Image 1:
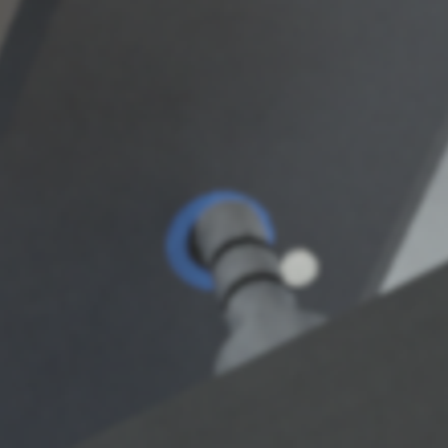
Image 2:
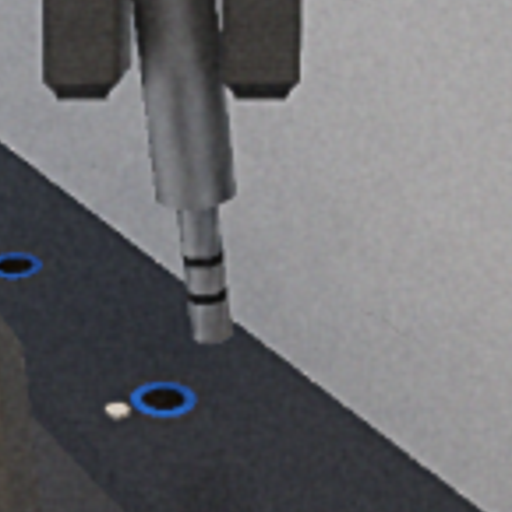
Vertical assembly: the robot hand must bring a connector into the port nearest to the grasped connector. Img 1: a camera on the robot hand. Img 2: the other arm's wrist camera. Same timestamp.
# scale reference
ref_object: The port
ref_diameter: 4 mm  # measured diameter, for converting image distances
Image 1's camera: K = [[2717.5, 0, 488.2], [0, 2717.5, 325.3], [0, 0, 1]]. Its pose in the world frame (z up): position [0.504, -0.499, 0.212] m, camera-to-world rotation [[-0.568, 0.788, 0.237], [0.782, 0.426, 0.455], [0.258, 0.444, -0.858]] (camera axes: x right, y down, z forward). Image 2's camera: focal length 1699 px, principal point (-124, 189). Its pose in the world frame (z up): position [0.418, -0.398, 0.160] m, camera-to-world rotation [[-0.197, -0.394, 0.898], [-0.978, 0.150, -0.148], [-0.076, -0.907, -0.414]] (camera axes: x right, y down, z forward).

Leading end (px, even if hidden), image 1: (226, 222)
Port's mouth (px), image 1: (220, 241)
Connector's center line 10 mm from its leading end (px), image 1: (266, 325)
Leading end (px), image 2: (212, 338)
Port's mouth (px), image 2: (163, 399)
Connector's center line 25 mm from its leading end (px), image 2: (182, 73)
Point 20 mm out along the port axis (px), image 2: (162, 203)
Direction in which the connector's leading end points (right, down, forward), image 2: [0.17, 0.92, 0.35]
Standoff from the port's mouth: 7.6 mm
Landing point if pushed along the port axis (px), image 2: (212, 411)
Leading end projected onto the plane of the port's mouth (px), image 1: (202, 165)

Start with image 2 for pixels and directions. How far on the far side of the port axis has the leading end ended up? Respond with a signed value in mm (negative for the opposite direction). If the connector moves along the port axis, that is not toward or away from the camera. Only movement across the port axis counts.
-1.9

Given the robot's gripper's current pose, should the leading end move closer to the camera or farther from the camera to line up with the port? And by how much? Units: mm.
Farther, 1.9 mm

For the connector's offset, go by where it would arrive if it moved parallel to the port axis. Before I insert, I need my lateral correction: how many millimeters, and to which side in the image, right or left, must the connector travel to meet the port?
4.4 mm, left

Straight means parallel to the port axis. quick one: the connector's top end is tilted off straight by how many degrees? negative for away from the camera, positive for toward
-3°

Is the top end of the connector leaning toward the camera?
No

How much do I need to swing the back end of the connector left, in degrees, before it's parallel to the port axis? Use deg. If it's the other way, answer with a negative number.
-6

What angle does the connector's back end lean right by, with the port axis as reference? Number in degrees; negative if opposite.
-6
